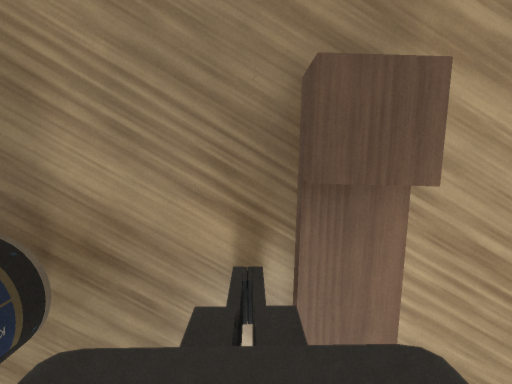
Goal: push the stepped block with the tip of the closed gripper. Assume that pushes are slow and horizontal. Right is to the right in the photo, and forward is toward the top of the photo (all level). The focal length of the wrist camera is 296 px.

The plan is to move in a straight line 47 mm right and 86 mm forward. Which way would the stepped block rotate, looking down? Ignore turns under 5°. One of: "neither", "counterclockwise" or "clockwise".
clockwise

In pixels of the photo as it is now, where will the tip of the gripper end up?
[336, 132]

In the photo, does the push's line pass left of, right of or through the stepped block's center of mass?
Left of it
